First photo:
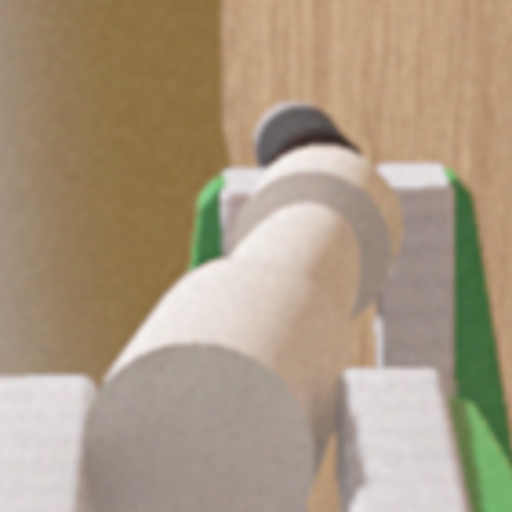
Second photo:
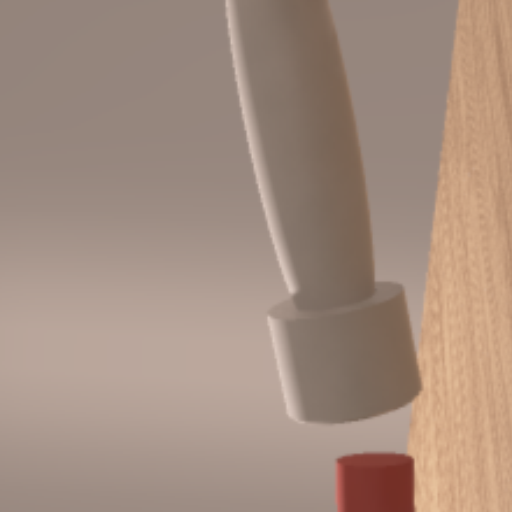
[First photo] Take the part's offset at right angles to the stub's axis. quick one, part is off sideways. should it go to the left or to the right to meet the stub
to the right

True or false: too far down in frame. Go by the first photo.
False

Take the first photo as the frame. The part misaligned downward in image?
No

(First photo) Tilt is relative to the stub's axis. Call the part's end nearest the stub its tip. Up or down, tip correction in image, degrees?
Down 7°

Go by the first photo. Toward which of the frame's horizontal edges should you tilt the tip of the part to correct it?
Toward the bottom edge

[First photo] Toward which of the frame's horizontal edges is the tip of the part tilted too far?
Toward the top edge

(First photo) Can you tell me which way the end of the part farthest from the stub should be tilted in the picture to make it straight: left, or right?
Right
